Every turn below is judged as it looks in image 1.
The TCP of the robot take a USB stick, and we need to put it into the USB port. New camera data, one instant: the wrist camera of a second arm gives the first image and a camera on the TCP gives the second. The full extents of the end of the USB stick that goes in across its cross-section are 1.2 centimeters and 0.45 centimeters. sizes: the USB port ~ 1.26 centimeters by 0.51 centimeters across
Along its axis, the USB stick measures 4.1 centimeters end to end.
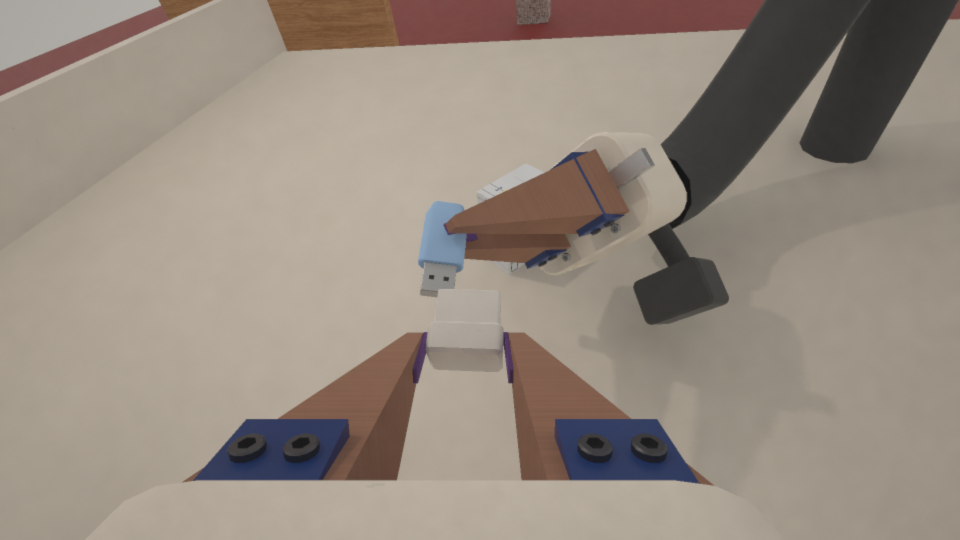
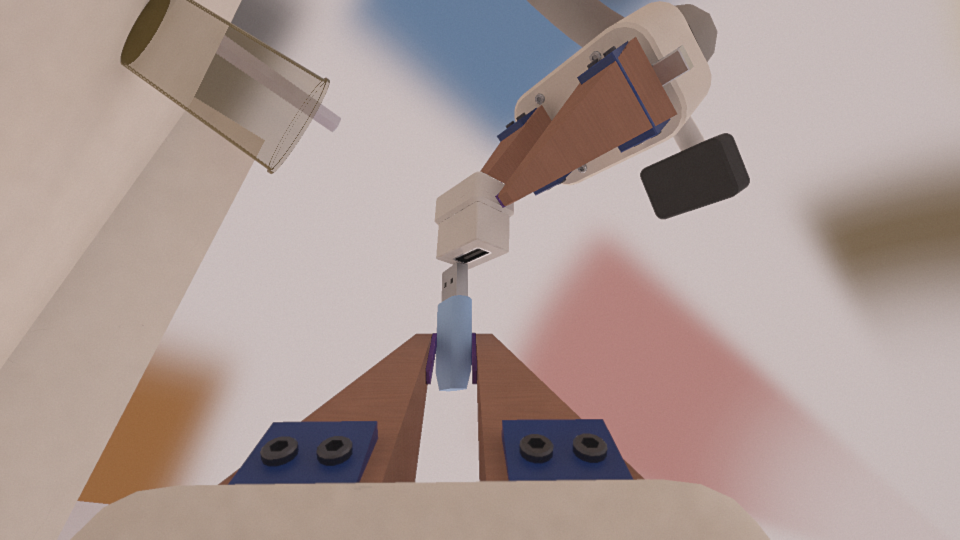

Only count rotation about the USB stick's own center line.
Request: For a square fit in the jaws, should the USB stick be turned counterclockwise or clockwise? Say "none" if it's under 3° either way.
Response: clockwise

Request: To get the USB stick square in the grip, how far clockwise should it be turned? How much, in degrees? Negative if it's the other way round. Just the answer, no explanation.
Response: +27.2

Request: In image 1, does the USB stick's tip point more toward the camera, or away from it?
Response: toward
